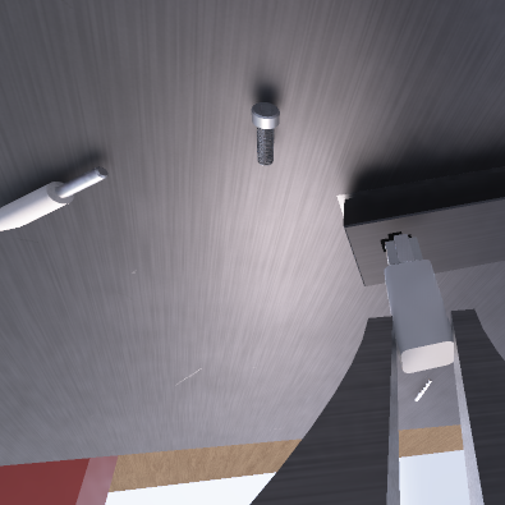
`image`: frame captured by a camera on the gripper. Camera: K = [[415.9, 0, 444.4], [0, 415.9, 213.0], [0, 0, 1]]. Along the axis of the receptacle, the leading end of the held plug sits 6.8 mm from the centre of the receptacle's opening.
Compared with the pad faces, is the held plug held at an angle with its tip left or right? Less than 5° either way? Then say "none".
Left

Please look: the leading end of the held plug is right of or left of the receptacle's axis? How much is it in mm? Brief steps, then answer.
Tip at (401, 245), receptacle at (397, 243)
Gap along the axis ≈ 6.8 mm
Pushed straight in, it lands at (400, 233)
Its miss has a component of 4.1 px right
Scale that way ≈ 2.62 px/mm
Offset = 4.1 / 2.62 = 1.6 mm
So: Right, 1.6 mm

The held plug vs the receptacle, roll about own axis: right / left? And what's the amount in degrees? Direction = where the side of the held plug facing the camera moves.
Right, 6°

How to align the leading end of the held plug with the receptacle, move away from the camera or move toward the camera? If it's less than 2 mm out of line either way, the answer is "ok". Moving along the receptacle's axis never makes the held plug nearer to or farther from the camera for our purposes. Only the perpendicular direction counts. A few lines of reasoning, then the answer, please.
Tip at (401, 245), receptacle at (397, 243)
Gap along the axis ≈ 6.8 mm
Pushed straight in, it lands at (400, 233)
Its miss has a component of 9.3 px toward the camera
Scale that way ≈ 1.9 px/mm
Offset = 9.3 / 1.9 = 4.9 mm
So: Away

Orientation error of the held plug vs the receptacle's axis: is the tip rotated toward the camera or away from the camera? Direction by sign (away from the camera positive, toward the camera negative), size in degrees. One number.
4

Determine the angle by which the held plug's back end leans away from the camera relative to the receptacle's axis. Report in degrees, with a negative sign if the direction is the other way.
-4

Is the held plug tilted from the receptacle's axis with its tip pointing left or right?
Left

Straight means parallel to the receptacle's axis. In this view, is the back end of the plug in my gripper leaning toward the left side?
No
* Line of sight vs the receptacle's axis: 44°
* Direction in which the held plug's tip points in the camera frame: [-0.23, -0.56, 0.79]
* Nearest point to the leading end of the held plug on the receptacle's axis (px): (398, 255)
